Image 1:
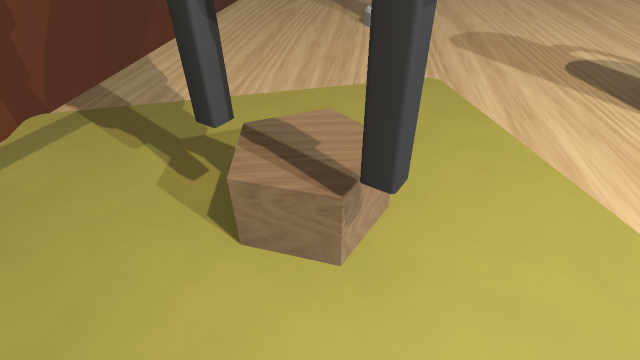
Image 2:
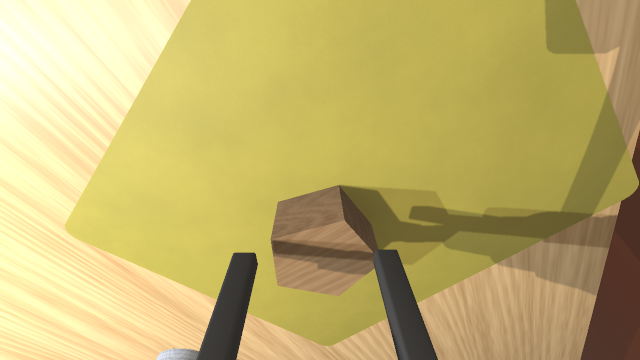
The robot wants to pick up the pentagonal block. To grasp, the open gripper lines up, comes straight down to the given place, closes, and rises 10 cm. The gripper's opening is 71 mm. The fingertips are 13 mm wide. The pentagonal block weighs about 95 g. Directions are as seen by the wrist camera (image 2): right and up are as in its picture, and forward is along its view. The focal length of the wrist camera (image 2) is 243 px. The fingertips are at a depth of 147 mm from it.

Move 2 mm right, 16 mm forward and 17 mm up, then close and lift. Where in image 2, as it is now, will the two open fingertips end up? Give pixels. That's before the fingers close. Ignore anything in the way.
(266, 226) and (372, 224)

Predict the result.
It's held firmly, and lifts cleanly.
